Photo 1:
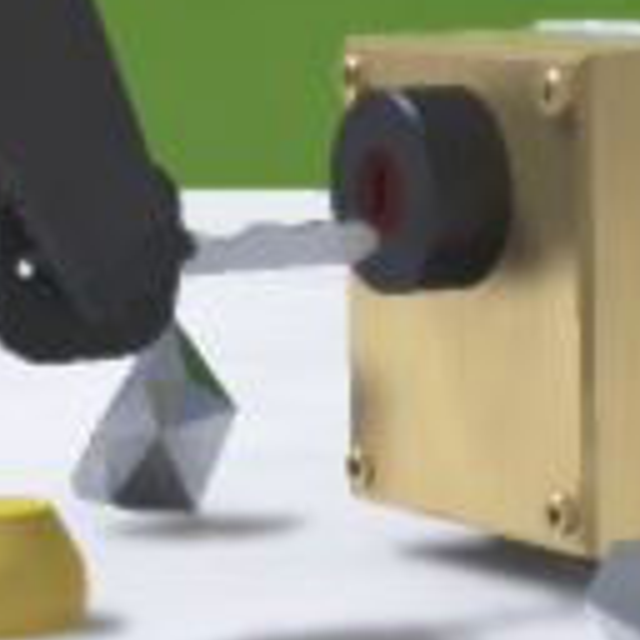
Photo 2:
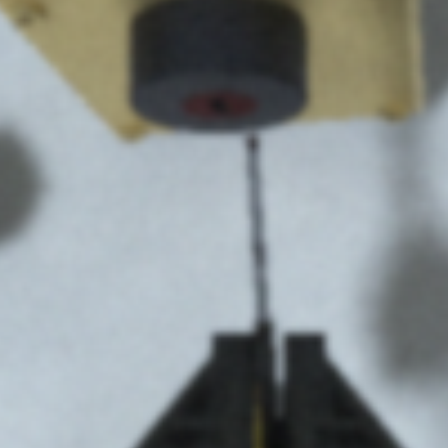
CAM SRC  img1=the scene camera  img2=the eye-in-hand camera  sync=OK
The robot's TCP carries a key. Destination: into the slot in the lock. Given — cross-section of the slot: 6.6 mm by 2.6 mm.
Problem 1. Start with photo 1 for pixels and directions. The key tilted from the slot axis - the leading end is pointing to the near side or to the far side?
Far side
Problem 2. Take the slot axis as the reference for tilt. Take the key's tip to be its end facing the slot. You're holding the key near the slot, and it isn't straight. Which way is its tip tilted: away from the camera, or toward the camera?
away
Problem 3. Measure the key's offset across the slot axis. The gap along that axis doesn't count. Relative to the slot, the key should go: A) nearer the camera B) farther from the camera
B
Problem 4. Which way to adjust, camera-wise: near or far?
Far.
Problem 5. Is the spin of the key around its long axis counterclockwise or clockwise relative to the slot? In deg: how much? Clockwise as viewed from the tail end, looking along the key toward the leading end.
Unclear from this view: somewhere between 26° clockwise and 2° counterclockwise. I'd look again from closer, or from another side.
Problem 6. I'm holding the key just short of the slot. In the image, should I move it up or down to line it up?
up
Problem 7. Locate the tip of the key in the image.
(373, 237)
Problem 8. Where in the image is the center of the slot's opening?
(379, 191)
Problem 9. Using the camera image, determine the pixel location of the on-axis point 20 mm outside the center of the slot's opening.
(248, 200)
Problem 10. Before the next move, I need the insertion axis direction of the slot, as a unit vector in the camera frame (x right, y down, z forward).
[0.82, -0.07, 0.57]
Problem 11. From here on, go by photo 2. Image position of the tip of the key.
(251, 137)
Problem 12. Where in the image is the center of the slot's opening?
(219, 106)
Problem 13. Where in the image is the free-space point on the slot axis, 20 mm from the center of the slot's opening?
(222, 233)
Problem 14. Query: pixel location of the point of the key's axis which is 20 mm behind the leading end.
(259, 261)
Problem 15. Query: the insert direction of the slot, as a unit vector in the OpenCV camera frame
[-0.03, -0.99, 0.16]
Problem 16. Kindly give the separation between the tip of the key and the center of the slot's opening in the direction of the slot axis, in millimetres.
3.4
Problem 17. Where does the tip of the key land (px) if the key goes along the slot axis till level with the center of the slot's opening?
(251, 116)
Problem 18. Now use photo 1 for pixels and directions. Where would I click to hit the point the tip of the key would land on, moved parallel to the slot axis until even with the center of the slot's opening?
(395, 235)
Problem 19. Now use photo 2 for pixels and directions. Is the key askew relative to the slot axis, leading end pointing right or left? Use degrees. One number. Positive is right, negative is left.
-2
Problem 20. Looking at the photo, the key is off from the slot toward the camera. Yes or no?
No
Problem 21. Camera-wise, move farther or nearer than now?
Nearer
